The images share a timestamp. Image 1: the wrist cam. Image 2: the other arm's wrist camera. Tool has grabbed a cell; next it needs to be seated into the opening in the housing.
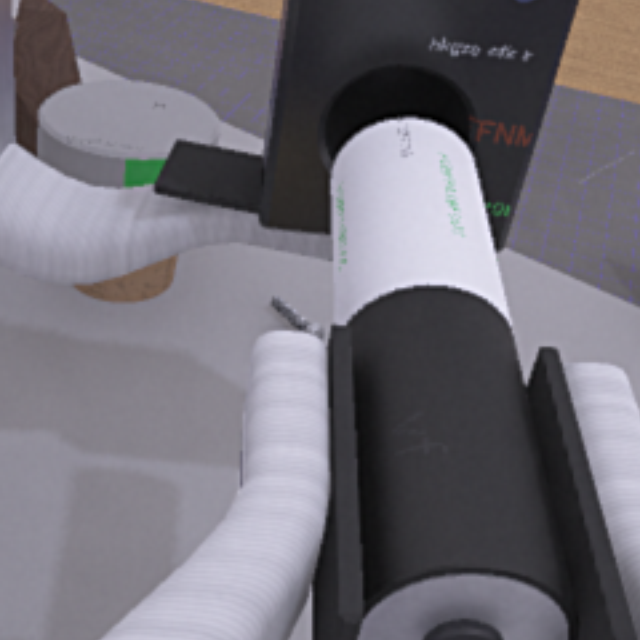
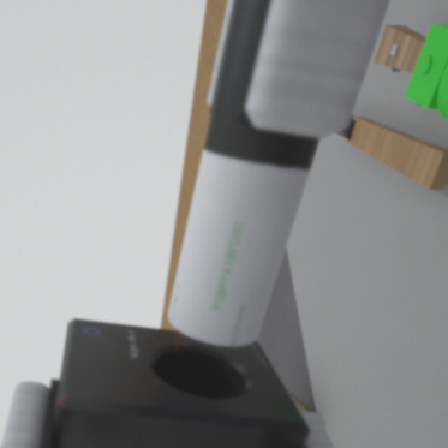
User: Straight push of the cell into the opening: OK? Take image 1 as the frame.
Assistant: Yes. It's lined up and straight, so push it straight in.

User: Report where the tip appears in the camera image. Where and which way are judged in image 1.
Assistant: (403, 179)

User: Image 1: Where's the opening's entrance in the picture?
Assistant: (397, 136)

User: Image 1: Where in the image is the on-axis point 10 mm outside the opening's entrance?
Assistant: (402, 177)

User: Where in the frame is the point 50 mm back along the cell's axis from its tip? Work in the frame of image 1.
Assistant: (442, 490)

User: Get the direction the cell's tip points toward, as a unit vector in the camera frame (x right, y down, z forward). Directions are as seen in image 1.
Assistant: [0.01, -0.58, 0.81]

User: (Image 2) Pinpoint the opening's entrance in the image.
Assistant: (200, 369)

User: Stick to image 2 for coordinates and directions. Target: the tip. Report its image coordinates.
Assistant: (212, 325)

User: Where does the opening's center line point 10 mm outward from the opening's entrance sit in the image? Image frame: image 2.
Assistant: (211, 327)

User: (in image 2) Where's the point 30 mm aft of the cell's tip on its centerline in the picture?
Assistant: (252, 171)

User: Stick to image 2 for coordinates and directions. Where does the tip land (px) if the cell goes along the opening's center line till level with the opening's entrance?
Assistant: (200, 369)

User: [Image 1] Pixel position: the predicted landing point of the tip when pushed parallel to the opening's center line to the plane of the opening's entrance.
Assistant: (397, 136)

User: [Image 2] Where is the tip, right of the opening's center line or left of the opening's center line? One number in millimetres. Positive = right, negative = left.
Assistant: 0.0
